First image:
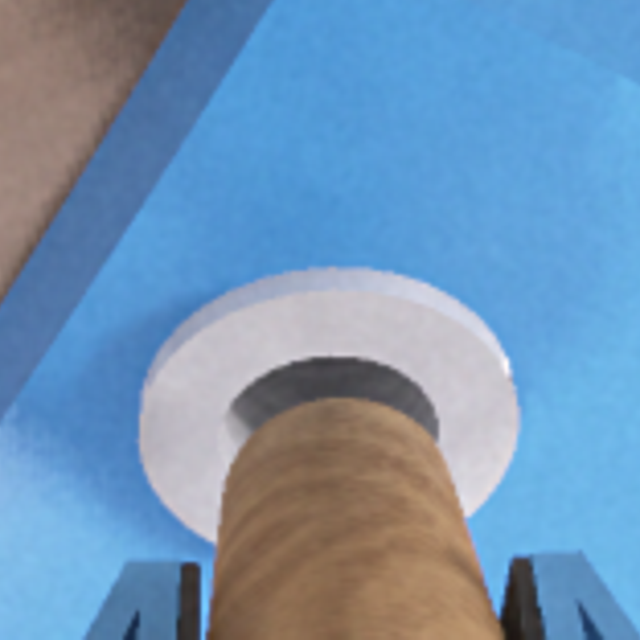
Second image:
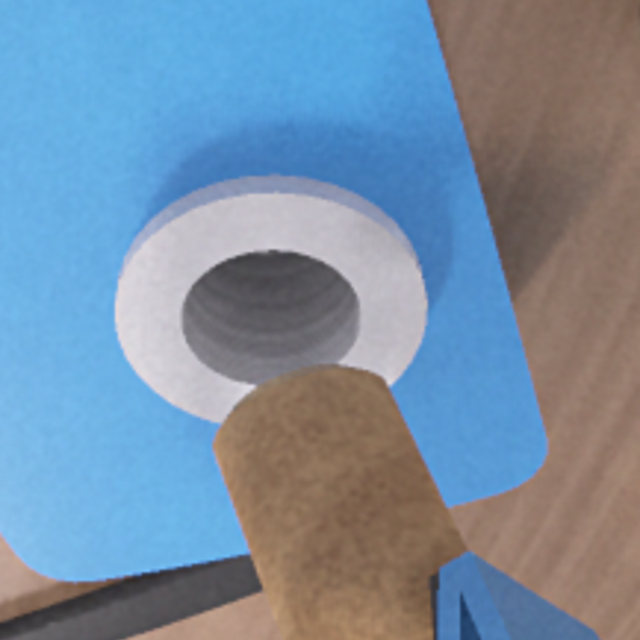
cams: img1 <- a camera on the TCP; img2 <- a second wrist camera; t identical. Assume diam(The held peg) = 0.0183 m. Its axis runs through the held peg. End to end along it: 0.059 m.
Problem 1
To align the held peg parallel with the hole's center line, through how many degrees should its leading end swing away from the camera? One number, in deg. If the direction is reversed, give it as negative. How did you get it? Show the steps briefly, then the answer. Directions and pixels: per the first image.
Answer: If it were straight, the held peg would be seen about 44° from end-on
It's seen about 20° from end-on
Its tail end leans 44 - 20 = 24° nearer to the camera, so its leading end points further from the camera
=> -24
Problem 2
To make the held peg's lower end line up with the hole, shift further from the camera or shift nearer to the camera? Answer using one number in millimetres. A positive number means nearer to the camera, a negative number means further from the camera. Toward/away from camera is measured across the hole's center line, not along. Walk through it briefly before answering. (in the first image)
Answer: The first image: leading end at (337, 496), hole at (329, 439)
The second image: leading end at (295, 406), hole at (271, 321)
Let g be the gap along the axis, d the offset away from the first image's camera, and s the offset to the right in the first image
s ≈ 0.4 mm
In the first image it looks 4.8 mm out along the axis: 0.66 g + 0.75 d = 4.8
In the second image it looks 8.6 mm out along the axis: 0.64 g - 0.49 d + 0.59 s = 8.6
Solving: g = 10.7 mm, d = -3.0 mm
=> -3.0
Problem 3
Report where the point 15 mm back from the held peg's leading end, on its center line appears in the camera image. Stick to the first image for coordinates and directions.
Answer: (344, 566)
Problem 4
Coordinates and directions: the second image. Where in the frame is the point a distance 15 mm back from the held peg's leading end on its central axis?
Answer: (350, 535)
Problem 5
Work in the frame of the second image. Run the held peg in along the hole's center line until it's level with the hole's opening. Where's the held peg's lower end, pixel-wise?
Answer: (292, 337)
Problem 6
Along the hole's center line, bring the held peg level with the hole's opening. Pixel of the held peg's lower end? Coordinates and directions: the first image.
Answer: (332, 412)
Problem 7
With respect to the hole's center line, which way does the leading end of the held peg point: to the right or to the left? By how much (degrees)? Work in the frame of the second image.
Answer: 17° left
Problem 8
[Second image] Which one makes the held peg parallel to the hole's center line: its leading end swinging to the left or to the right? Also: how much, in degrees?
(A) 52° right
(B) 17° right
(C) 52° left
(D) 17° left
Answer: B
